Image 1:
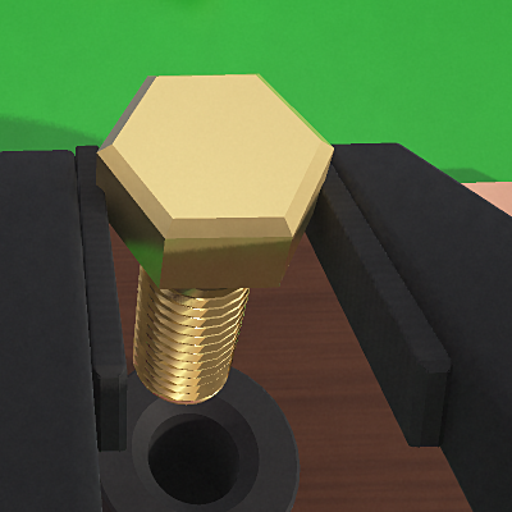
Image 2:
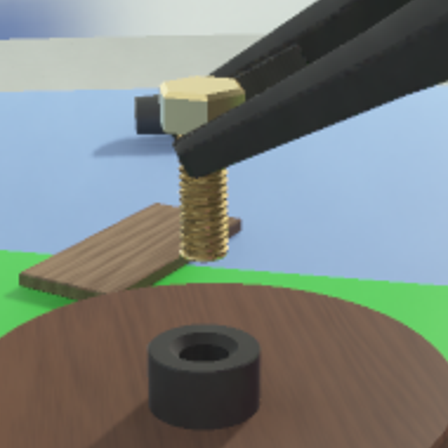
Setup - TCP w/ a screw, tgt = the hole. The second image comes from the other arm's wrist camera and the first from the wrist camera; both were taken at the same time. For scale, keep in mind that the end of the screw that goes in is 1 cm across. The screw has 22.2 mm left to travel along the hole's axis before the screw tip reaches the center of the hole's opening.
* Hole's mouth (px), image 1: (194,450)
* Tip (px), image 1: (181,359)
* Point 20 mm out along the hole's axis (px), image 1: (211,370)
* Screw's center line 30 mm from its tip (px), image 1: (210,180)
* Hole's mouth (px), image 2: (203,346)
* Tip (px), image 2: (204,254)
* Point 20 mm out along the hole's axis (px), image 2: (203,258)
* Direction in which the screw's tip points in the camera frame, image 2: [0.04, 0.94, 0.34]
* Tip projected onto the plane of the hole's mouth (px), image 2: (204,353)
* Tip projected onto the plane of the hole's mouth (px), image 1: (166,449)

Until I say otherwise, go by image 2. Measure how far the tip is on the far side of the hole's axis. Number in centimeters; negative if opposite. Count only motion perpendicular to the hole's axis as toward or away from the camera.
-0.33

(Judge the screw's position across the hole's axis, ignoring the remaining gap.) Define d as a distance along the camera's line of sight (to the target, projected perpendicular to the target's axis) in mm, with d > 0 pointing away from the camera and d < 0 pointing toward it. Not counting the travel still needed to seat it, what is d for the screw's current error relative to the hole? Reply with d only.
-3.3

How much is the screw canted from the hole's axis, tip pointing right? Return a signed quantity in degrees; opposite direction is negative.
0
